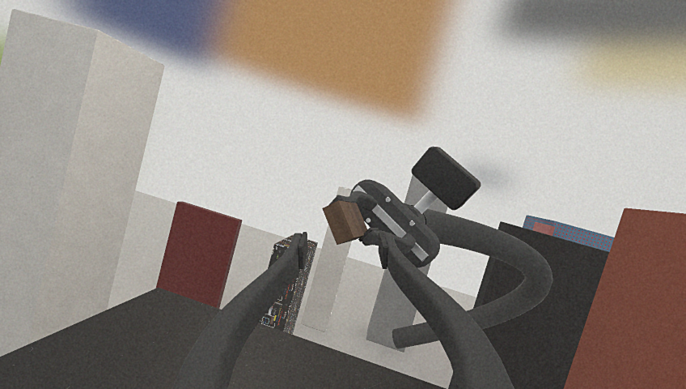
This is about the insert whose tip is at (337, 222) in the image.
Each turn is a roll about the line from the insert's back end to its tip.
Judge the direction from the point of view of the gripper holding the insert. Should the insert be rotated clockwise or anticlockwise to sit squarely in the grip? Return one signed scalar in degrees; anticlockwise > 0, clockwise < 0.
-21.9
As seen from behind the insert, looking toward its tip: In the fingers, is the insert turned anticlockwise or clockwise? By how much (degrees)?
21.9° anticlockwise
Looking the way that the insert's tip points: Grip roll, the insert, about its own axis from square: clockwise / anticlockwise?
Anticlockwise
